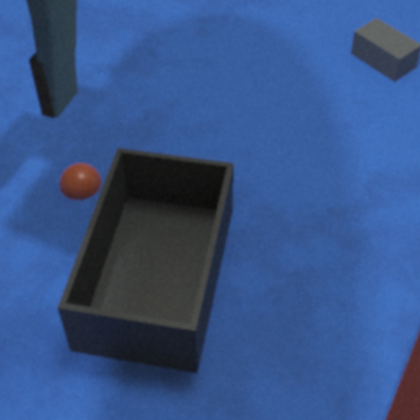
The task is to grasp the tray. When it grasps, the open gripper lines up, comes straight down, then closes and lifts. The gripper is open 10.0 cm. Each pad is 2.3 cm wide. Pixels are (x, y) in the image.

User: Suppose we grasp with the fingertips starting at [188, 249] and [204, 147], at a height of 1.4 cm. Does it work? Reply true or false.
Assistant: true
